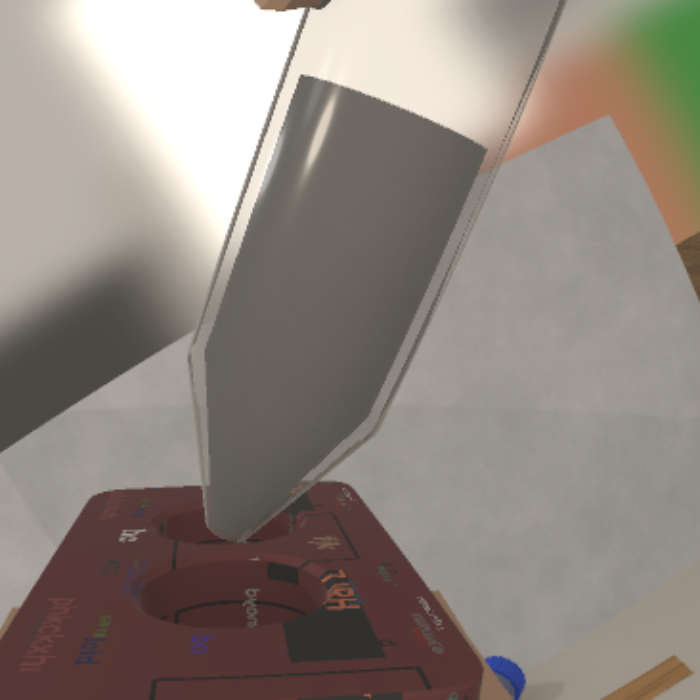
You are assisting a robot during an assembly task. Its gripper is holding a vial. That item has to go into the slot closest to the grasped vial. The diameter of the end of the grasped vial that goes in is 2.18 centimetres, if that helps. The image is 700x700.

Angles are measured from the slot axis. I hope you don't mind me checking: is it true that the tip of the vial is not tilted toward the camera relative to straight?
Yes
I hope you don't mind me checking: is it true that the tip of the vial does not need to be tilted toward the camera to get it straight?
No
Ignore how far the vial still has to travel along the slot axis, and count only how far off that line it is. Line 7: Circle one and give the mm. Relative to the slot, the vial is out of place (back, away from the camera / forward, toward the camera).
Forward, toward the camera, 5.1 mm
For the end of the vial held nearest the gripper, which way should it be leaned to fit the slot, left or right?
left
